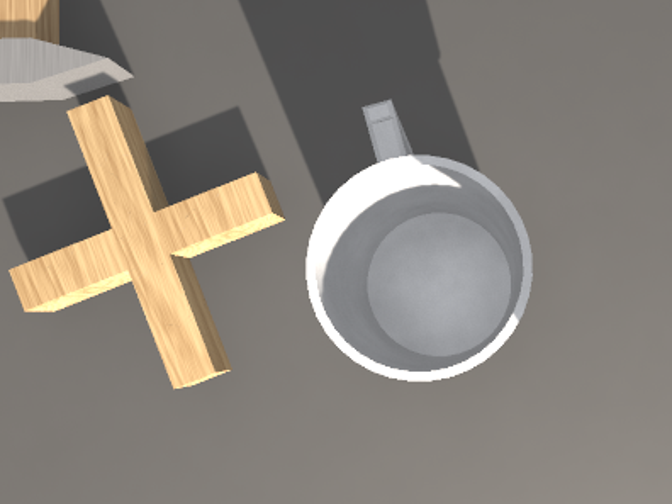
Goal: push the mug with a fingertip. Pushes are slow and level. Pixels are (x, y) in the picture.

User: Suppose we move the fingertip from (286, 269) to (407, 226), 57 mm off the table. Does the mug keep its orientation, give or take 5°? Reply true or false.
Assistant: false
